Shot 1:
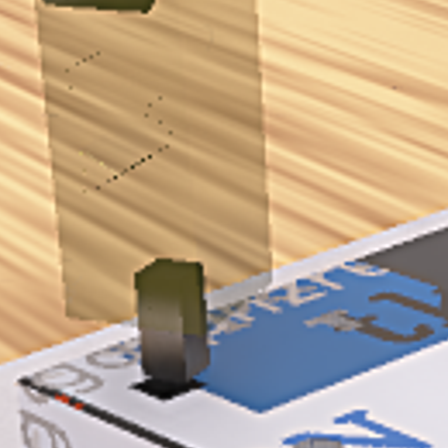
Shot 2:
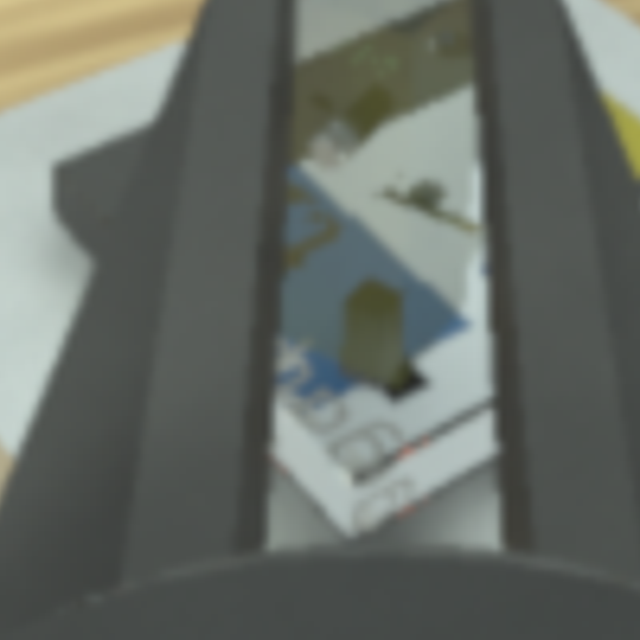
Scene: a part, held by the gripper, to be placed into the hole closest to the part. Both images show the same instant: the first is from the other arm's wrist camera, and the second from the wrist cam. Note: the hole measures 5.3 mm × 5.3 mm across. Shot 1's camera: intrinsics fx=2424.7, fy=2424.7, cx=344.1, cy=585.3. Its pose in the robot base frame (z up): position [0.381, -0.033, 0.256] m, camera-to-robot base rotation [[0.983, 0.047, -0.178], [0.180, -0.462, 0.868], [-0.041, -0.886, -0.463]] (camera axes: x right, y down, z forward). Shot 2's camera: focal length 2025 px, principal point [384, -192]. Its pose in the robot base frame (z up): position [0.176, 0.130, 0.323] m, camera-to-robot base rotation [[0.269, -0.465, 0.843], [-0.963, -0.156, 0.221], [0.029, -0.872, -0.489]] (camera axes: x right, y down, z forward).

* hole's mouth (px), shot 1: [168, 385]
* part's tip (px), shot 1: [176, 371]
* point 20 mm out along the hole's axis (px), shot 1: [151, 175]
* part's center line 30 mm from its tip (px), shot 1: [151, 52]
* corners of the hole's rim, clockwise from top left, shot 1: [127, 386], [172, 369], [208, 384], [163, 401]
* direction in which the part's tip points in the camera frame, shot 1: [0.04, 0.89, 0.46]
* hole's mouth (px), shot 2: [398, 378]
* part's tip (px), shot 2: [370, 371]
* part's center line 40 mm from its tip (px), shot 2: [381, 57]
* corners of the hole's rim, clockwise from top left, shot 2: [362, 374], [403, 353], [434, 383], [393, 405]
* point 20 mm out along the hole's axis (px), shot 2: [405, 229]
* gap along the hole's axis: 0.2 mm
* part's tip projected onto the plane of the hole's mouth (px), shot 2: [370, 372]
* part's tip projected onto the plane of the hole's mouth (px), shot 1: [176, 373]
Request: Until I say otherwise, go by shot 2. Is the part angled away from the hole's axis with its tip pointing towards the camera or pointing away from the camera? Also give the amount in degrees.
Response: 0°
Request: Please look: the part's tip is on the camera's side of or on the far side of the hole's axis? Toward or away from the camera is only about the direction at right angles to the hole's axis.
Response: far side
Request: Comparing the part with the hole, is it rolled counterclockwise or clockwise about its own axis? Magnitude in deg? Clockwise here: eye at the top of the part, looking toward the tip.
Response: Unclear from this view: somewhere between 1° counterclockwise and 35° counterclockwise. A closer look or another angle would help.
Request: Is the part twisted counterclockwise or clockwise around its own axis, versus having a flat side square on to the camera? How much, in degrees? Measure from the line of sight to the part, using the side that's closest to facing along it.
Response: Unclear from this view: probably between 68° clockwise and 22° clockwise. I'd look again from closer, or from another side.
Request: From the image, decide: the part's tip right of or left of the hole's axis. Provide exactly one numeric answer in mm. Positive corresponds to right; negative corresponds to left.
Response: -2.9
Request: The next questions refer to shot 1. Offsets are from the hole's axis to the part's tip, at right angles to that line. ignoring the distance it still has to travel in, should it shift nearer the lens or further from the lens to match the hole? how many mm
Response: nearer the lens, 2.9 mm
